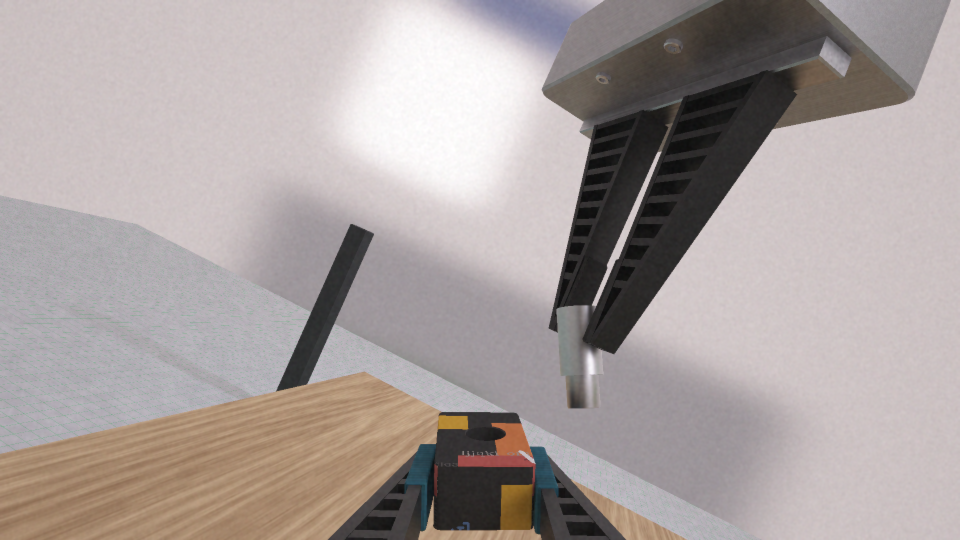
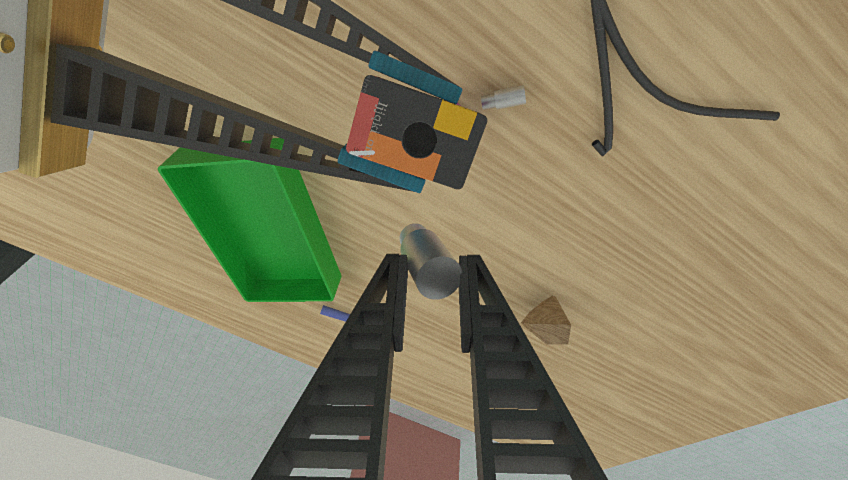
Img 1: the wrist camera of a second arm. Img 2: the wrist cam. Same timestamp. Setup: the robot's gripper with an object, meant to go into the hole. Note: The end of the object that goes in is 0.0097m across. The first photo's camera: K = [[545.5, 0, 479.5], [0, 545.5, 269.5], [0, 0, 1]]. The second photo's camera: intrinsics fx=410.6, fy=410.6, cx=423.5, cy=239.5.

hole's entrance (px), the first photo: (485, 433)
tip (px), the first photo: (583, 407)
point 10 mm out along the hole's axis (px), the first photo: (486, 397)
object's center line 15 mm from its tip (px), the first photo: (580, 356)
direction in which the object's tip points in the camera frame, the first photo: [0.03, 0.98, -0.21]
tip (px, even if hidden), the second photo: (413, 236)
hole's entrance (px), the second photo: (419, 140)
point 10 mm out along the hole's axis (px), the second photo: (418, 144)
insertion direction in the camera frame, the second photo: [0.03, -0.34, 0.94]
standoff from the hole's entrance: 5 mm
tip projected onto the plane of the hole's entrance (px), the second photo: (414, 232)
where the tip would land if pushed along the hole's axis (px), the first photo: (583, 424)

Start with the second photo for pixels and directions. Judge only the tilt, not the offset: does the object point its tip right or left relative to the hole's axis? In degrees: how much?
16° left

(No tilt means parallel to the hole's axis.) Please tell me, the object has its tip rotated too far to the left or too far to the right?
Too far to the left.

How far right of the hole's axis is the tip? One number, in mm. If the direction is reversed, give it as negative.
-2

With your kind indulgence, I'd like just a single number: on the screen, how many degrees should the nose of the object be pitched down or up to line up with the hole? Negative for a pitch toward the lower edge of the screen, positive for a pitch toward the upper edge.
-3°

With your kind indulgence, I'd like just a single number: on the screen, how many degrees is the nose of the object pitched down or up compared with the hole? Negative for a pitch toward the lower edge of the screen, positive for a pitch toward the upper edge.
+3°

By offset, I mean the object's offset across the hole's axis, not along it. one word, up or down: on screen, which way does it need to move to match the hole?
up

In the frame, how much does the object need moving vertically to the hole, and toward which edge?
30 mm, toward the top edge

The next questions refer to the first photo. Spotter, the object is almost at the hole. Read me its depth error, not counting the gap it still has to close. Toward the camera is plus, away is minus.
-12 mm

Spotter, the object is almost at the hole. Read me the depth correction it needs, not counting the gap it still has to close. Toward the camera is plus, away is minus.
+12 mm
